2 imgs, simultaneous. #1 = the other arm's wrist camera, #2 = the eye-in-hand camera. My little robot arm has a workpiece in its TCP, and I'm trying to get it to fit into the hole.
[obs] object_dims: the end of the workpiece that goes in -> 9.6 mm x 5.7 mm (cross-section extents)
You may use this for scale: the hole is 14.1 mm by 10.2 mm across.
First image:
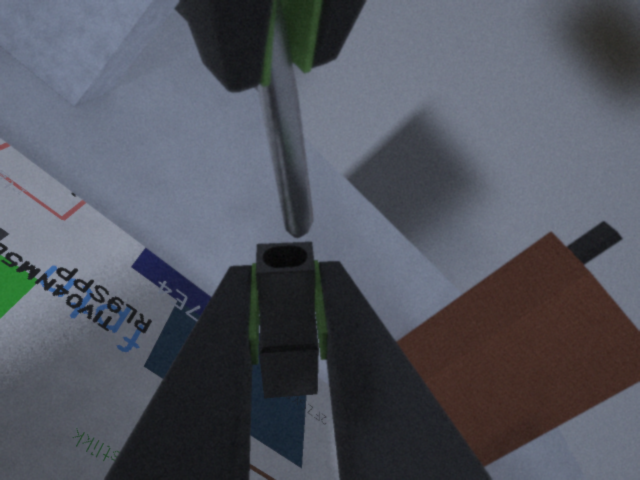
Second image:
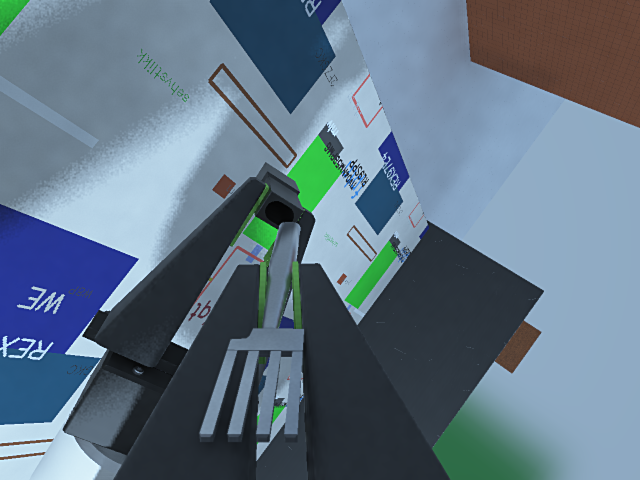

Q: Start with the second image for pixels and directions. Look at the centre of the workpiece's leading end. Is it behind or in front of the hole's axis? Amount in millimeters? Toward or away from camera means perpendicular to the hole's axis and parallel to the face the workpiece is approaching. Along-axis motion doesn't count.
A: 3.7 mm behind
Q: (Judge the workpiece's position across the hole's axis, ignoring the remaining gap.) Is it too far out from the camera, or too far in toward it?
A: Too far out from the camera, 3.7 mm.
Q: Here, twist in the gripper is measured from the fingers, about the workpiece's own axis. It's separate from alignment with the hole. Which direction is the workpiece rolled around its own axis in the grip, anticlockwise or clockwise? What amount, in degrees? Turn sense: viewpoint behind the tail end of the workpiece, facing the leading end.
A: 0 degrees
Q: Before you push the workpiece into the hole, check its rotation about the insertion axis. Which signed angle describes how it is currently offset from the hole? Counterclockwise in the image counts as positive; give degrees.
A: +34°
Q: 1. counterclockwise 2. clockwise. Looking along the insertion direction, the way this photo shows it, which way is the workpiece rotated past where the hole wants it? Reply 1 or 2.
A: 1
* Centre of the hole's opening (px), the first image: [285, 256]
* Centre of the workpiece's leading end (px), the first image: [300, 232]
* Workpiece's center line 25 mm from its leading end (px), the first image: [290, 165]
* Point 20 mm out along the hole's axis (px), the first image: [282, 204]
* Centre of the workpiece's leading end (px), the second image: [290, 225]
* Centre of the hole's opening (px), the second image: [279, 213]
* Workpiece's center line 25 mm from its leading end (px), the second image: [286, 245]
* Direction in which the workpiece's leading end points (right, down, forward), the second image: [-0.02, -0.36, 0.93]
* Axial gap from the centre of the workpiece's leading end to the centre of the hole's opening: 9.7 mm
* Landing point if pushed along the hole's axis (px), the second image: [288, 219]
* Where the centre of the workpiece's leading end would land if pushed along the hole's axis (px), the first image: [301, 255]
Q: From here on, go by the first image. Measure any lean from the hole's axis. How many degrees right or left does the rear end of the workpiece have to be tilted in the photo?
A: 6° right.
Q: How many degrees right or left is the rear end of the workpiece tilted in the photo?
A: 6° left.
